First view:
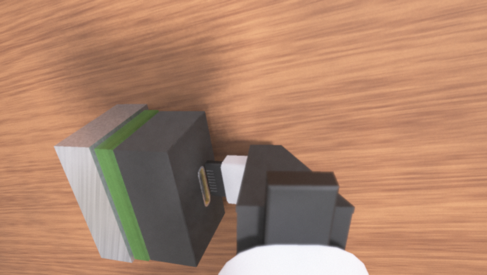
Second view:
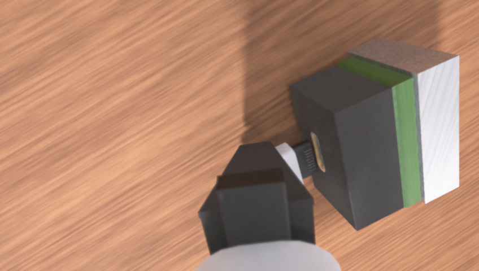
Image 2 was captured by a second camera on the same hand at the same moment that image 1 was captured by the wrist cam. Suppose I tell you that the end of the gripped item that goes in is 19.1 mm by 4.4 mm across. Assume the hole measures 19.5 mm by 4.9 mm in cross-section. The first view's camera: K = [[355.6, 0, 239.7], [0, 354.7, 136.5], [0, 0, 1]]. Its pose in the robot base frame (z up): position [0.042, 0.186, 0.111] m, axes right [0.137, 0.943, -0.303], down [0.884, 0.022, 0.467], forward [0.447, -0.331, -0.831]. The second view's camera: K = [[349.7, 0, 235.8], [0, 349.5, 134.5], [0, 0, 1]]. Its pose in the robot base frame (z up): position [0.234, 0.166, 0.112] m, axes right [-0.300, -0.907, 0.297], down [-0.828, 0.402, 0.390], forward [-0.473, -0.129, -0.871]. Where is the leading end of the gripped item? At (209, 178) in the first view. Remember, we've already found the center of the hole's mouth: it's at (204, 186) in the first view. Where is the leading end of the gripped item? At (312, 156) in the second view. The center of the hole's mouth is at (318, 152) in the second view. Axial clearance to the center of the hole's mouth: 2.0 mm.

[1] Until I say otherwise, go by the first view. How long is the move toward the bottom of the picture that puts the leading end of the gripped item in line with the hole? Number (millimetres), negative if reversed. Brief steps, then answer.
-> Tip at (209, 178), hole at (204, 186)
Gap along the axis ≈ 2.0 mm
Pushed straight in, it lands at (205, 178)
Its miss has a component of 8.7 px toward the top of the picture
Scale that way ≈ 2.07 px/mm
Offset = 8.7 / 2.07 = 4.2 mm
So: 4.2
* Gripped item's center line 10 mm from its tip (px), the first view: (228, 179)
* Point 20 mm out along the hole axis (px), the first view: (243, 189)
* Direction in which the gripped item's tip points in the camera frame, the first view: [-0.94, -0.02, 0.34]
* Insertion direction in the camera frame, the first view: [-0.94, -0.02, 0.33]
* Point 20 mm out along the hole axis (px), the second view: (279, 169)
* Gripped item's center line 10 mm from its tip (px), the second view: (293, 164)
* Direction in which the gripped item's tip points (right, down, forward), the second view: [0.90, -0.41, 0.13]
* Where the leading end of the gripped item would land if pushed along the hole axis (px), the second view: (315, 154)
